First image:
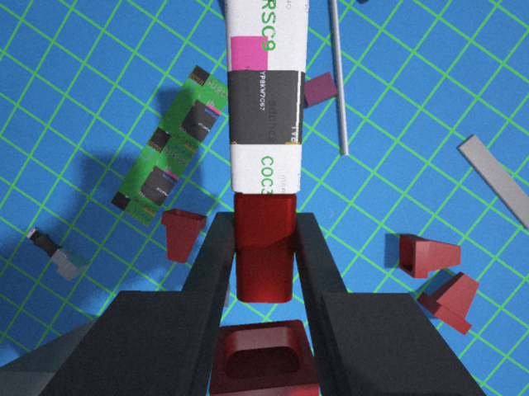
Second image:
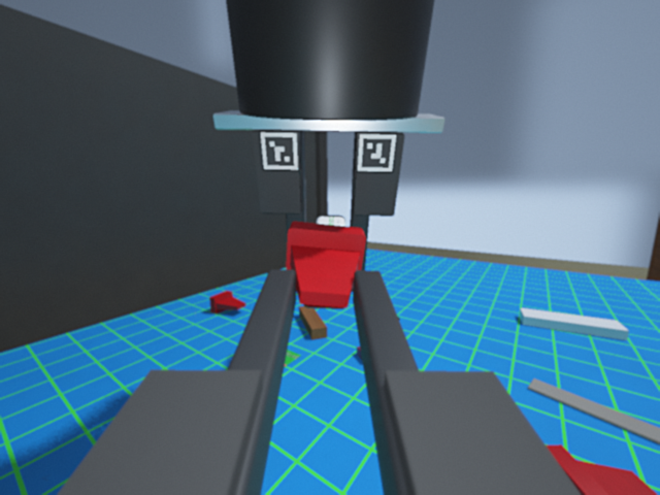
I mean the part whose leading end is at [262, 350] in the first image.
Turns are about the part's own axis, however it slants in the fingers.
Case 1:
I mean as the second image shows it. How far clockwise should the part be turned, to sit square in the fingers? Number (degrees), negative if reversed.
-5

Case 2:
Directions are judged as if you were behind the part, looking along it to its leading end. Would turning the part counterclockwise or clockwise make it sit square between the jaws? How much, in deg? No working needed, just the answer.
5° counterclockwise

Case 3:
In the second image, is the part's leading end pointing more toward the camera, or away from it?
away

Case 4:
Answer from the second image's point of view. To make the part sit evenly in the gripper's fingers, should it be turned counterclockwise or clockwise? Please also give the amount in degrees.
5° counterclockwise
